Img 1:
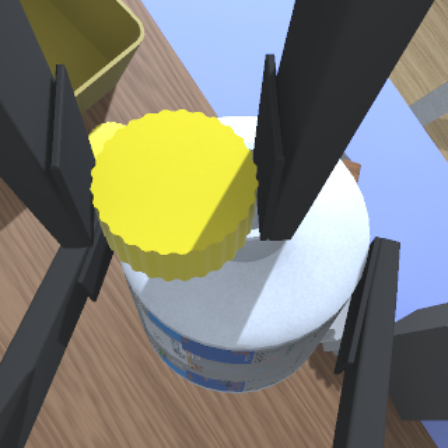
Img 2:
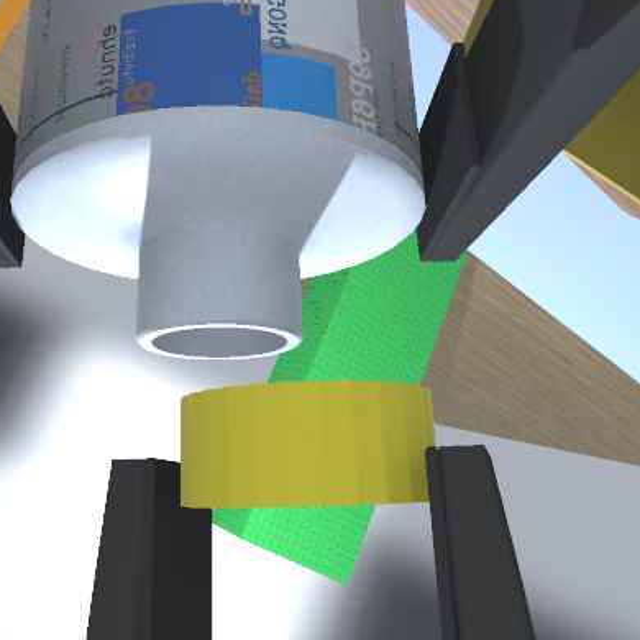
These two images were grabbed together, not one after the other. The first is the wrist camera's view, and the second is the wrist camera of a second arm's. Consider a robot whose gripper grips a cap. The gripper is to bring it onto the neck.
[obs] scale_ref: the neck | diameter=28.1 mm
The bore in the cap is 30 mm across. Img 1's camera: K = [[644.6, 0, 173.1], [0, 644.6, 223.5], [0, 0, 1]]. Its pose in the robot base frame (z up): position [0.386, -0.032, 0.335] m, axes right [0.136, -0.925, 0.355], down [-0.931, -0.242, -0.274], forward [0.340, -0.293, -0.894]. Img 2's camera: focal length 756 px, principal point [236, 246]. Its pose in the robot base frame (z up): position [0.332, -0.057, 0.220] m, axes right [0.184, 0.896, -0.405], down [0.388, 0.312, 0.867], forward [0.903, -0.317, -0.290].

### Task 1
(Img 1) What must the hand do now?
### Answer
Swing the cap's rear end 3 deg closer to the camera, pivoting on its leading end. Move the cap 1.64 cm right and 1.15 cm farther from the camera. Then slide it straight on.
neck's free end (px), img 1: [245, 188]
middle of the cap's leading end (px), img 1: [176, 209]
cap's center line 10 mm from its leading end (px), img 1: [174, 188]
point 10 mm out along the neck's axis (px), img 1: [247, 169]
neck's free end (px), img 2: [219, 343]
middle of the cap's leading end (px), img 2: [303, 396]
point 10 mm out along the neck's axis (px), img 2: [219, 403]
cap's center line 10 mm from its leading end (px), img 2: [307, 468]
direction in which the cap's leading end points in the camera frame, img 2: [-0.03, -0.95, 0.30]
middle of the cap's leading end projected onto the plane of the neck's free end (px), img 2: [300, 319]
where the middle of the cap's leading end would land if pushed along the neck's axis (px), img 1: [178, 229]
